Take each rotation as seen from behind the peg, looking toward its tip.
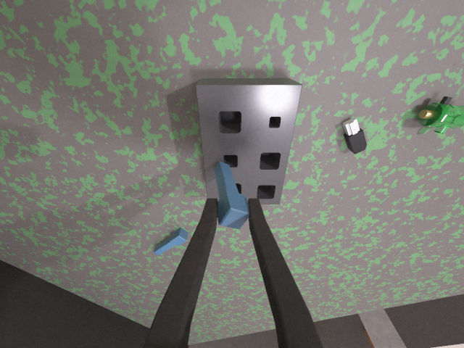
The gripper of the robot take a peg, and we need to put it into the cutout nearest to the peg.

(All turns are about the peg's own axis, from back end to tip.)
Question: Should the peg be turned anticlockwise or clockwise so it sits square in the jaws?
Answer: anticlockwise
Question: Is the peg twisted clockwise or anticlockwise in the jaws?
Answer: clockwise
